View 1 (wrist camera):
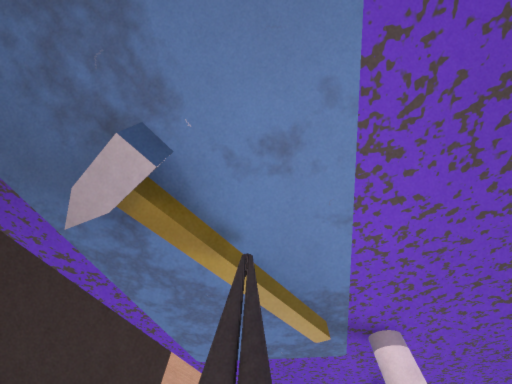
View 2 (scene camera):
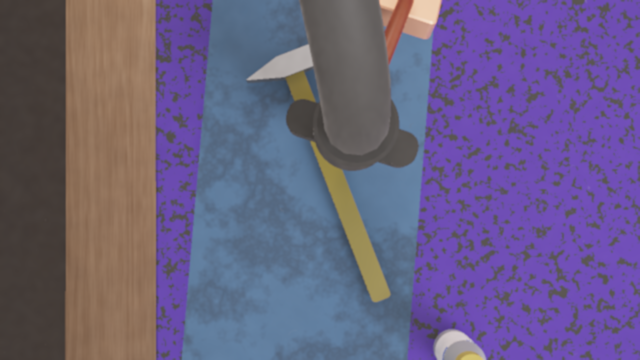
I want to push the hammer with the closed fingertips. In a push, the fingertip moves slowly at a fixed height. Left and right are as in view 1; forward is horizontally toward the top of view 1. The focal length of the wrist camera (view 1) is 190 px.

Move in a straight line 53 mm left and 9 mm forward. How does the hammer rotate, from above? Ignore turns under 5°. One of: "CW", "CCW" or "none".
CW

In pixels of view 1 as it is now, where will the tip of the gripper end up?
[175, 246]

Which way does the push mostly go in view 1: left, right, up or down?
left

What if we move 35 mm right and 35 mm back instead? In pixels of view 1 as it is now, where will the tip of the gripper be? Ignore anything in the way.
[289, 284]

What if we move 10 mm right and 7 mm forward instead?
[260, 249]
